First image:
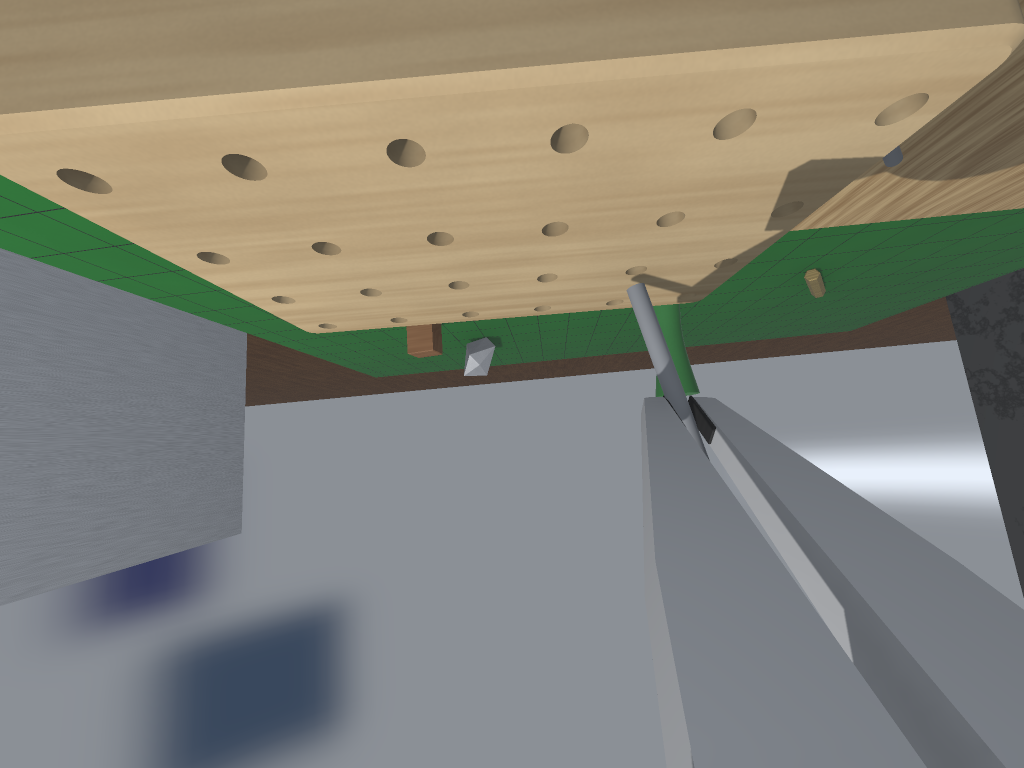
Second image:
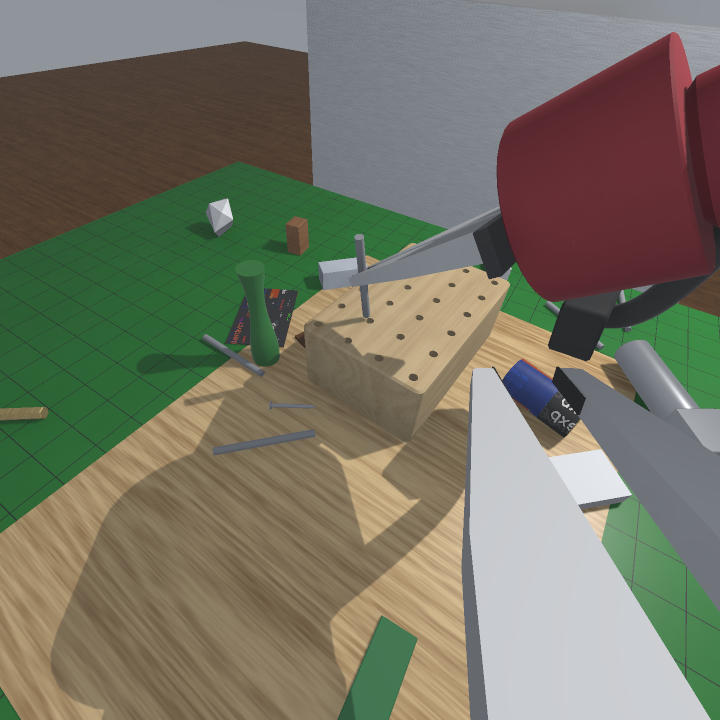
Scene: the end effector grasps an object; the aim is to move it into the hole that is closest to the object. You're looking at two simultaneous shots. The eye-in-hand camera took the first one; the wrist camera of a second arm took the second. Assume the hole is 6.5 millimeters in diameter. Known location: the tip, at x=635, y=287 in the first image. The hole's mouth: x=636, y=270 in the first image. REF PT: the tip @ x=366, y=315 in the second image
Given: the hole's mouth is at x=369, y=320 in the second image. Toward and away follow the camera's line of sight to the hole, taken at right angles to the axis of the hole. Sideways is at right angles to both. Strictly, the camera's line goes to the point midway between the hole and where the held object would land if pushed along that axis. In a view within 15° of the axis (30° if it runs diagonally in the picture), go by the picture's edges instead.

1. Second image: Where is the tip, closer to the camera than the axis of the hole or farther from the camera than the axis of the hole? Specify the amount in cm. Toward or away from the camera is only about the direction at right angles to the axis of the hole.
farther, 0.2 cm
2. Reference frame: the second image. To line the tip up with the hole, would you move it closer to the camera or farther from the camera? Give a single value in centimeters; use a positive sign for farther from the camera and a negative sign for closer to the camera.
-0.2
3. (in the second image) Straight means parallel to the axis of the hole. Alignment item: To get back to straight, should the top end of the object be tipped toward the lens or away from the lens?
The top end should be tipped 10° away from the lens.
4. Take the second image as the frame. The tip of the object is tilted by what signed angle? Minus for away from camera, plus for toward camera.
-10°
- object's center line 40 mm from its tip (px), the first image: x=679, y=407
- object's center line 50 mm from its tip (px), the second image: x=361, y=266
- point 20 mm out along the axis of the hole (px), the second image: x=371, y=300
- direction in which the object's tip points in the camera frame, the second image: [0.07, 0.55, 0.83]
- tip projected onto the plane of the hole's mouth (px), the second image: x=366, y=319
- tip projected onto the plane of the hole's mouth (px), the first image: x=633, y=275
